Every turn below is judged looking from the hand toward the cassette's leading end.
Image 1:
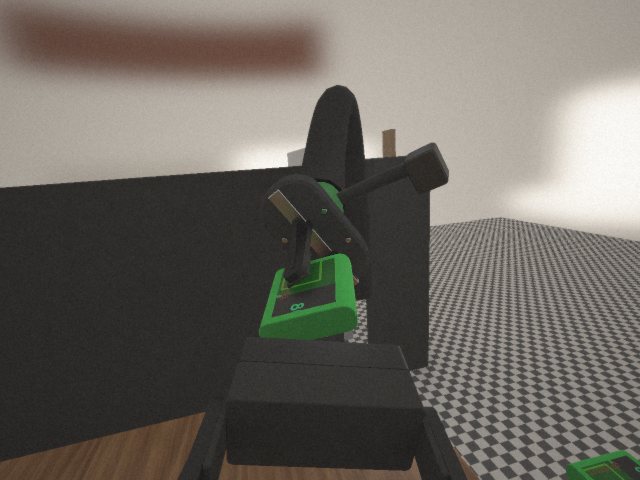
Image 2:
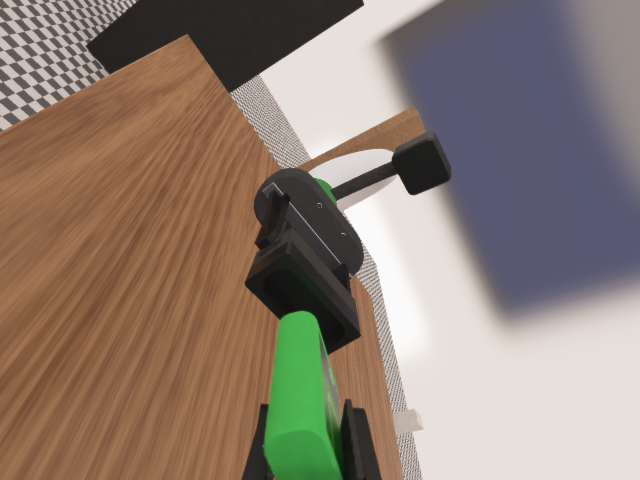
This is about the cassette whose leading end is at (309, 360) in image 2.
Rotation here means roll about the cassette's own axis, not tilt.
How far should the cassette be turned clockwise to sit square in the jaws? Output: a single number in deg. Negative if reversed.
21
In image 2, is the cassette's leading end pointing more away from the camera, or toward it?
away
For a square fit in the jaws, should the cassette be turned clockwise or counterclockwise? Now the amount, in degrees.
clockwise, 21°
